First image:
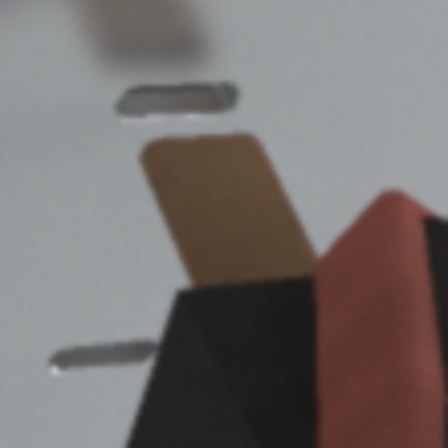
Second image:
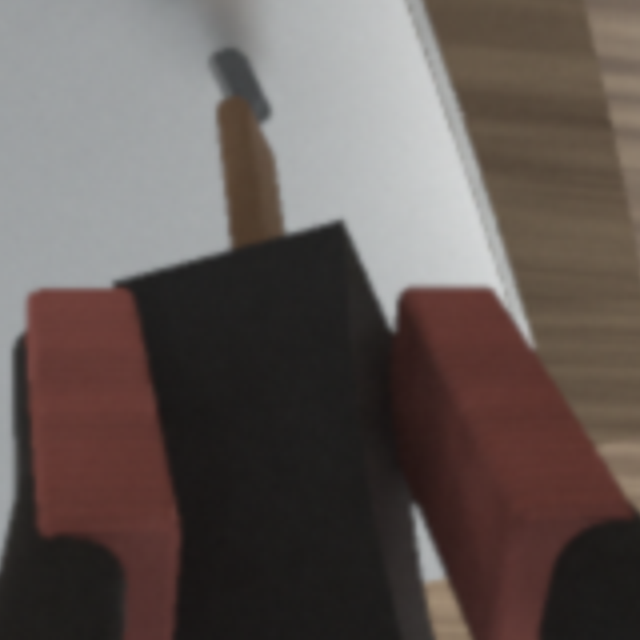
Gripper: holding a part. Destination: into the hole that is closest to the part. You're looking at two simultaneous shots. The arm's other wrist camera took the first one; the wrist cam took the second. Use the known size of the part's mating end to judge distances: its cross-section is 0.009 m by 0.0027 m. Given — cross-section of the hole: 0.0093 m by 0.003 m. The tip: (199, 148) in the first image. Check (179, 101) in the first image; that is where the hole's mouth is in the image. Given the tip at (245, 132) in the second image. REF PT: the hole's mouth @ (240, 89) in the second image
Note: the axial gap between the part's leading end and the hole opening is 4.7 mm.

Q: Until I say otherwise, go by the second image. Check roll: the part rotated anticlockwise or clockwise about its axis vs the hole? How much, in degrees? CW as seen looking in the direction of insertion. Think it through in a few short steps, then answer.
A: Across its tip, its midline runs from (230, 137) to (261, 128)
Matched to the hole, that would run from (230, 137) to (261, 128)
So it's rolled about 0°
Final answer: 0 degrees
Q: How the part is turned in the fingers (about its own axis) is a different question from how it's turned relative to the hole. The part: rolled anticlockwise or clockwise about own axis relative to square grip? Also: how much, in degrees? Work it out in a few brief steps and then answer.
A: Across its tip, its midline runs from (230, 137) to (261, 128)
Square in the fingers, that would run from (229, 132) to (261, 132)
So it's rolled about 25° anticlockwise
Final answer: 25 degrees anticlockwise
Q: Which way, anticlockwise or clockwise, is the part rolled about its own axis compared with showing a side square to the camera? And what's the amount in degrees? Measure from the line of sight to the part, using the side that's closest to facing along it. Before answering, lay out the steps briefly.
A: Across its tip, its midline runs from (230, 137) to (261, 128)
Square to the camera, that would run from (229, 134) to (261, 130)
So it's rolled about 13° anticlockwise
Final answer: 13 degrees anticlockwise
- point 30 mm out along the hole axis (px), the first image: (338, 442)
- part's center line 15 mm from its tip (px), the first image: (275, 313)
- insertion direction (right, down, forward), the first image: [-0.36, -0.57, 0.74]
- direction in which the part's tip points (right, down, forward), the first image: [-0.35, -0.57, 0.74]
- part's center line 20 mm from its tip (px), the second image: (271, 344)
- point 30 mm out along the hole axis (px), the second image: (278, 408)
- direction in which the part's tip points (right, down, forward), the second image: [0.02, -0.79, 0.61]
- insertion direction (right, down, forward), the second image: [0.02, -0.79, 0.61]
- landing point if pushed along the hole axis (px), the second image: (239, 88)
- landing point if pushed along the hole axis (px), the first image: (177, 101)
